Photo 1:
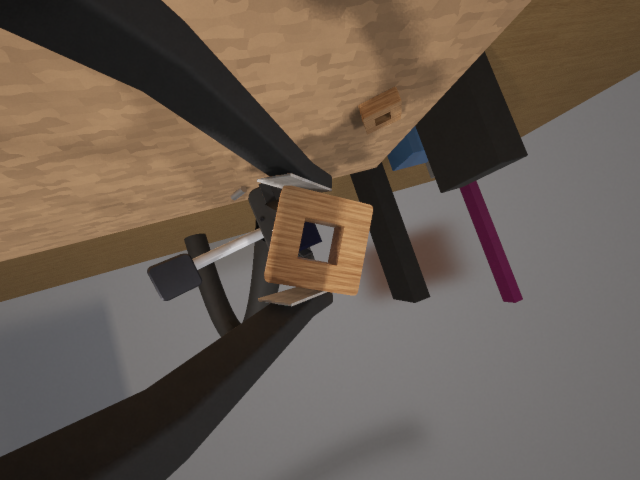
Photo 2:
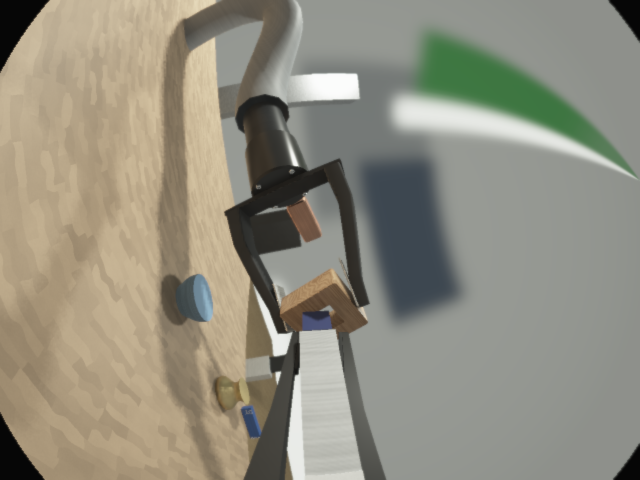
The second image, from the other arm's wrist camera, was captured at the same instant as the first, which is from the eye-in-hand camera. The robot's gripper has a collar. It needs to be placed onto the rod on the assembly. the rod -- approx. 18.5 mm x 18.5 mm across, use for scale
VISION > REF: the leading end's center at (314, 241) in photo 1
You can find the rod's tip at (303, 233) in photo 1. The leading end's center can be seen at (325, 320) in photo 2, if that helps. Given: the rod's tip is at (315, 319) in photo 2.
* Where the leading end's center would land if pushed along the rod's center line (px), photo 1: (313, 241)
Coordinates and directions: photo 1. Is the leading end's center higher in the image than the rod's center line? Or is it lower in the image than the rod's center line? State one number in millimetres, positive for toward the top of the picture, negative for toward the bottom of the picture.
-5.0
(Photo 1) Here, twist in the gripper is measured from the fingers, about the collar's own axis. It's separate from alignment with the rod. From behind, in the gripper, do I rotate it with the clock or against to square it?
against
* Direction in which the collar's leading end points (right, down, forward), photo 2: [0.10, 0.40, -0.91]
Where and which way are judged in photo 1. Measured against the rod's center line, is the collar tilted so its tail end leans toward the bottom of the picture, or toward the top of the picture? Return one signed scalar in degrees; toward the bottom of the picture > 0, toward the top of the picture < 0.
0
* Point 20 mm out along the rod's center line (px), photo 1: (309, 232)
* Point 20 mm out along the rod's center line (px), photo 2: (314, 302)
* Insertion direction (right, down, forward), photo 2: [0.10, 0.40, -0.91]
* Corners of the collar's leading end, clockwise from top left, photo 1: (280, 191), (360, 210), (345, 289), (263, 275)
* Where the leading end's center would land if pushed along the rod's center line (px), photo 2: (325, 322)
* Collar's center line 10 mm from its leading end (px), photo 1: (317, 241)
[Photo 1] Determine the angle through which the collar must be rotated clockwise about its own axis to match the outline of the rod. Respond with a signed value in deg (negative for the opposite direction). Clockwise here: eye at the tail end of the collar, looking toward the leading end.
-34
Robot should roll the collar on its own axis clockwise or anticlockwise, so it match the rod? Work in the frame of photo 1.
anticlockwise
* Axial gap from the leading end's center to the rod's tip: 1.8 mm
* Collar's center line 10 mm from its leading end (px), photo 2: (324, 311)
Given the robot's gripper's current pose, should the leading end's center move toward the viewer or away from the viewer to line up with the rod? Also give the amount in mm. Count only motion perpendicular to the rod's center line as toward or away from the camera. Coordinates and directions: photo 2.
4.2 mm toward
